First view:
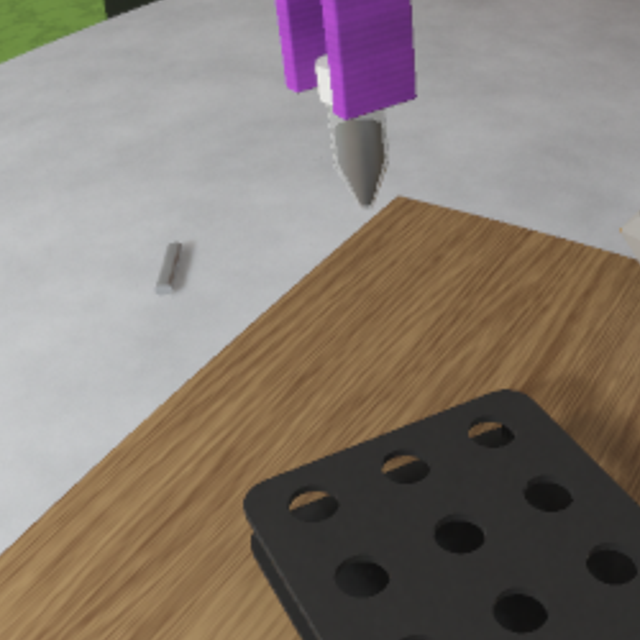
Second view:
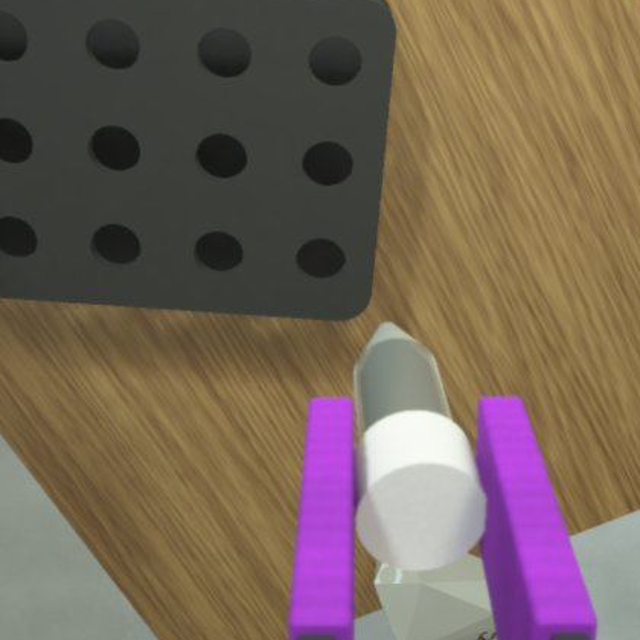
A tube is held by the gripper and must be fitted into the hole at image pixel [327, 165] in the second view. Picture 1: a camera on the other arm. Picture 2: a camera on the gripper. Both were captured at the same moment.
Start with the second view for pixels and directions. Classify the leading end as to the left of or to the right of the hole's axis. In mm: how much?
right, 14.2 mm

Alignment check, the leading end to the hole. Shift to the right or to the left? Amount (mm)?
left, 14.2 mm

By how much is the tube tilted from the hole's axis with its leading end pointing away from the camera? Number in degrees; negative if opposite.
+0.8

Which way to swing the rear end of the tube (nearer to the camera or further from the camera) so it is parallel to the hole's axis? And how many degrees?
further, 0.8 degrees

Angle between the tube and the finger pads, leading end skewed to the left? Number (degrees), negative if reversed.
+3.8

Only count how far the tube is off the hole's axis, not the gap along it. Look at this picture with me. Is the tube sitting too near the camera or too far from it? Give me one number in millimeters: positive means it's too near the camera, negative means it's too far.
+1.7 mm

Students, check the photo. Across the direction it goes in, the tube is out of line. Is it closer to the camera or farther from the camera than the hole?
Closer

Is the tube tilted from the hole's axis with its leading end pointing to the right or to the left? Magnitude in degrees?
left, 3.8 degrees

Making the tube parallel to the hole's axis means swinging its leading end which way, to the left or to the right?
right
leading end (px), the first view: x=366, y=206
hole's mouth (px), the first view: x=406, y=466
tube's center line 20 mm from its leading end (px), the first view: x=358, y=137
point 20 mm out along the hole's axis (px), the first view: x=405, y=418
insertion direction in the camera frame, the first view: [0.08, 0.73, 0.68]
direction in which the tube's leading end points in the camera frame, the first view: [0.12, 0.76, 0.64]
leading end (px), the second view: x=387, y=330
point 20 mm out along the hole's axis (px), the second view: x=324, y=193
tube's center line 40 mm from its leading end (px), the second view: x=420, y=509
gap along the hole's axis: 85.6 mm
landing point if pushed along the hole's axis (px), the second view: x=374, y=161
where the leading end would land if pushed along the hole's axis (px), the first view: x=377, y=442

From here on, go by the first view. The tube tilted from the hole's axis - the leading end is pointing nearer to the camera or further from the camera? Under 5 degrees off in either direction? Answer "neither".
neither

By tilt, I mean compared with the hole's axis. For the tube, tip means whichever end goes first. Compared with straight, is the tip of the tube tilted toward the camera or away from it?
The tip is tilted 2.8° toward the camera.
